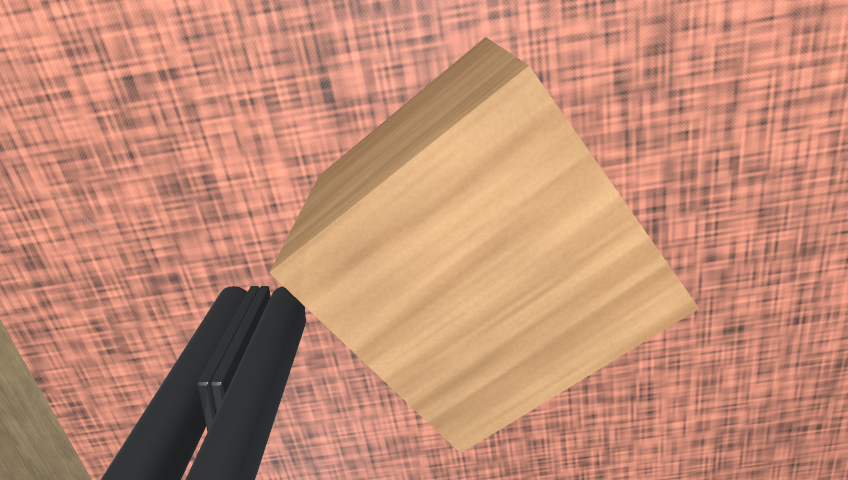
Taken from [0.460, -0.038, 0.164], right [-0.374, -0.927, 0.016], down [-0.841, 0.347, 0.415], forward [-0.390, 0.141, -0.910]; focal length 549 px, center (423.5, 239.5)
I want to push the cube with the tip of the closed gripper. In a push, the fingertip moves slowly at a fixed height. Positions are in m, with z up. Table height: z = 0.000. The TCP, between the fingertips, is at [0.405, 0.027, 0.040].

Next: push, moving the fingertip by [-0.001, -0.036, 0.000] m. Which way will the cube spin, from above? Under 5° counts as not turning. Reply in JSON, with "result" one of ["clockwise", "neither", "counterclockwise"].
{"result": "neither"}

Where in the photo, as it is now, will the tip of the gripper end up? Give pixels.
[390, 266]

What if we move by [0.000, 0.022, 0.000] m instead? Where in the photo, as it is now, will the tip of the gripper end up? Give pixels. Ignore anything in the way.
[190, 336]

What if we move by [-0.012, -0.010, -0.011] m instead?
[323, 310]
